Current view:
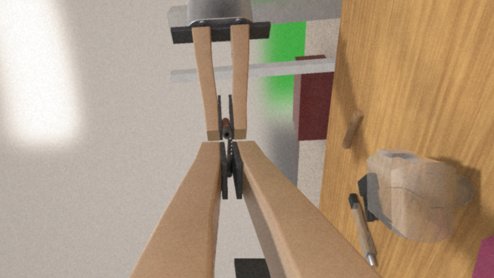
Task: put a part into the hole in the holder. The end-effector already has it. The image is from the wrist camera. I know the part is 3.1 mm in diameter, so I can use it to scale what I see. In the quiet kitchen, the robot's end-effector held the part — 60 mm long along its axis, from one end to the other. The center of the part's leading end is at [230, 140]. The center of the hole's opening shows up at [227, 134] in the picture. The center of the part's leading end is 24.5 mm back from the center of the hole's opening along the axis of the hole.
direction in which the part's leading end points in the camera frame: [0.06, -0.26, 0.96]
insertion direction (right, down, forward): [0.01, -0.26, 0.97]
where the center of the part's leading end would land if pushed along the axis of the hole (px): [228, 130]
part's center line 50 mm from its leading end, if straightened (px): [234, 167]
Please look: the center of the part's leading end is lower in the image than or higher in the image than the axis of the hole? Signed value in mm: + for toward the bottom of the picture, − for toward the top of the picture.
-3
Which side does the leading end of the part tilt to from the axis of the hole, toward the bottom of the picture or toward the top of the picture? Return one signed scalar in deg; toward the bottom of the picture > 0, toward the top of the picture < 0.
0.1
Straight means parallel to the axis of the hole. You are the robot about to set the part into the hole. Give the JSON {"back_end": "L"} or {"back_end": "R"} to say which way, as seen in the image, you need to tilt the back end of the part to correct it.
{"back_end": "R"}
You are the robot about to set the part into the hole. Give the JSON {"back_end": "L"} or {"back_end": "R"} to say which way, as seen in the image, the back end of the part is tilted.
{"back_end": "L"}
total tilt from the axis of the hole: 2.7 degrees
